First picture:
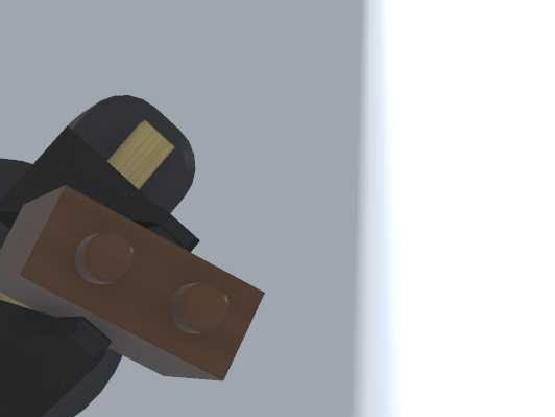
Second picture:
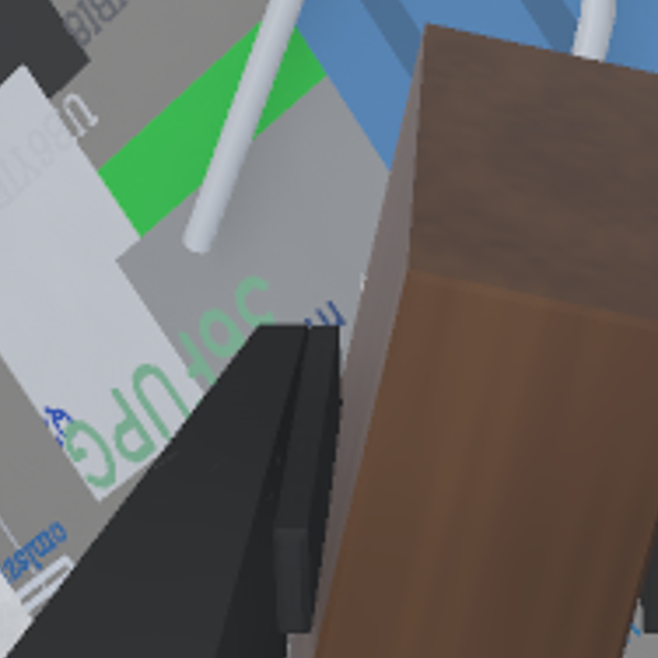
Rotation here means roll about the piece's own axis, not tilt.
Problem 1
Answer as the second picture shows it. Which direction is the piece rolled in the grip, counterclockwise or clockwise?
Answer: Clockwise
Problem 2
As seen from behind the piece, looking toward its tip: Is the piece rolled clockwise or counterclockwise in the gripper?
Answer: Clockwise
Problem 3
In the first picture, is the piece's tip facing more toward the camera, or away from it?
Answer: Toward
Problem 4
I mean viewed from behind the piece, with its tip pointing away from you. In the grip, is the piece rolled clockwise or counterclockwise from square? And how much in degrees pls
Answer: Clockwise, 14 degrees
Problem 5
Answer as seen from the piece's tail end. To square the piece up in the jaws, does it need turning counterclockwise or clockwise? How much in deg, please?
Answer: Counterclockwise, 14 degrees
